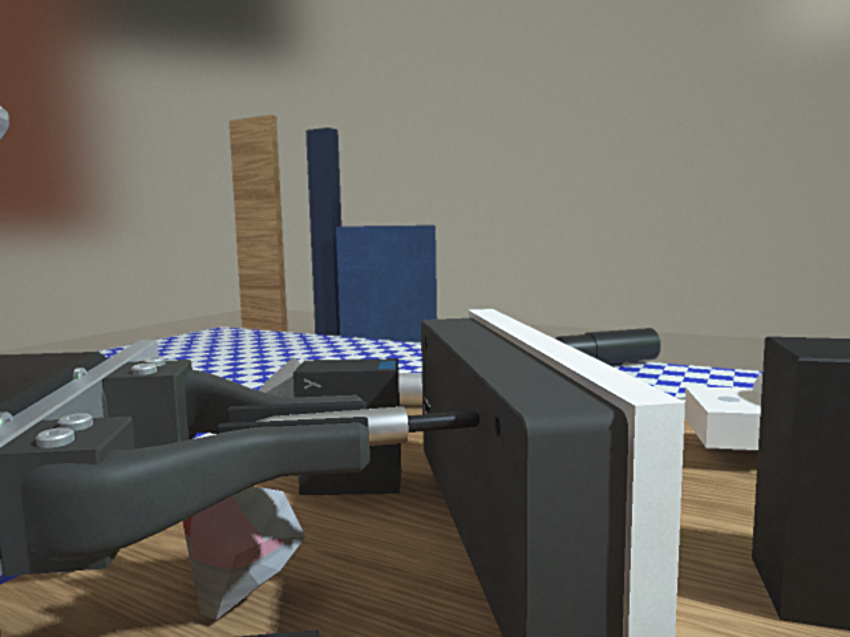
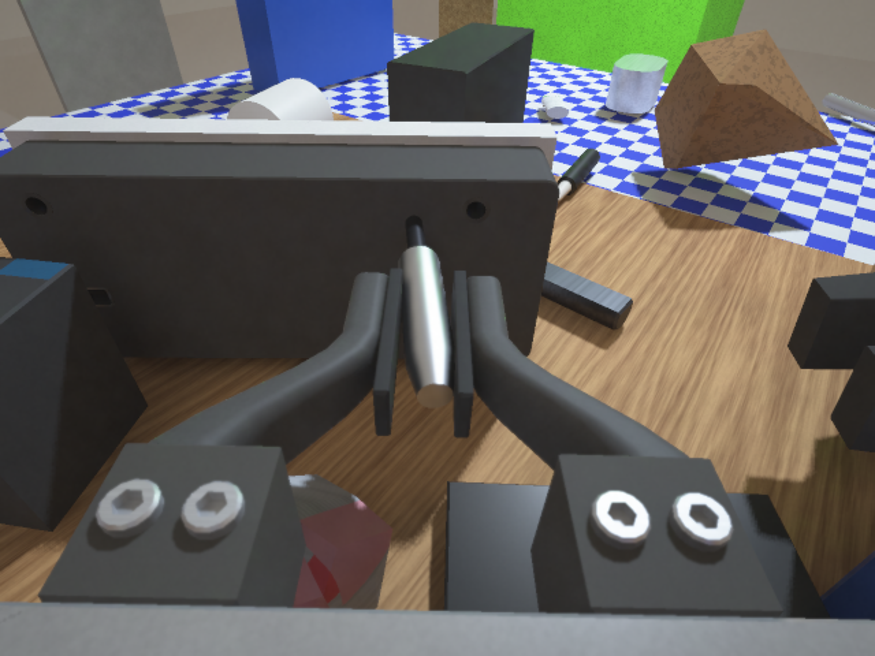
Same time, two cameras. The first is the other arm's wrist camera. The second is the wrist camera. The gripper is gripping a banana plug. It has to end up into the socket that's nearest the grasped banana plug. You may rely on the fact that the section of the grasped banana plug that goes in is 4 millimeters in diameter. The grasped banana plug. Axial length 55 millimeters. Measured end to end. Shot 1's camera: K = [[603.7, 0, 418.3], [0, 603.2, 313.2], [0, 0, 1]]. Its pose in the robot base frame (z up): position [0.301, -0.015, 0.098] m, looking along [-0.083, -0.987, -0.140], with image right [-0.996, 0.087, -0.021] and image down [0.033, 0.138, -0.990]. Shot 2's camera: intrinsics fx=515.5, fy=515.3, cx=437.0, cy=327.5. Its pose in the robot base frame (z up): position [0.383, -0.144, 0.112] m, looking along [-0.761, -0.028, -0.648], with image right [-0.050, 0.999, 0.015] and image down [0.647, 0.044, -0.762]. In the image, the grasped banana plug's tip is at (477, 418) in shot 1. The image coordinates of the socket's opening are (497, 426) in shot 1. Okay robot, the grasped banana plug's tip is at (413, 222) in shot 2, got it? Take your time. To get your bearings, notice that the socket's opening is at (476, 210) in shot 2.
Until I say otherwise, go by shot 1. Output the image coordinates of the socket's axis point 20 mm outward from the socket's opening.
(406, 433)

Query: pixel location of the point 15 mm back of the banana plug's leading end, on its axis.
(416, 423)

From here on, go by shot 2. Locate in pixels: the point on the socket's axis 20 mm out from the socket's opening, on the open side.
(482, 257)

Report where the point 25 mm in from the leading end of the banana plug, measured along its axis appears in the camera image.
(421, 283)

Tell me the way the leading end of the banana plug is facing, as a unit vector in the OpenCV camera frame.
[-0.09, -0.64, 0.77]

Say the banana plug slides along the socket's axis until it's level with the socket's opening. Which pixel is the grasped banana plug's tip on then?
(413, 219)

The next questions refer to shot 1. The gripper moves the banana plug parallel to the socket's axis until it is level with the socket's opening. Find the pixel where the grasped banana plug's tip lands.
(481, 418)

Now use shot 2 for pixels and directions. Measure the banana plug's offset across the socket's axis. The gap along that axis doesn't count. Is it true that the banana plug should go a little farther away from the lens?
No

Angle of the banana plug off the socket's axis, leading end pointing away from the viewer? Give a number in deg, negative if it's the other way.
0

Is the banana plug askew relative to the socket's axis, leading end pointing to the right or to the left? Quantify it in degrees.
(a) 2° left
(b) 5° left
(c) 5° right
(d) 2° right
b

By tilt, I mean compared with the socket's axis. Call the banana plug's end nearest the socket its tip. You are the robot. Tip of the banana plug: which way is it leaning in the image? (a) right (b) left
b
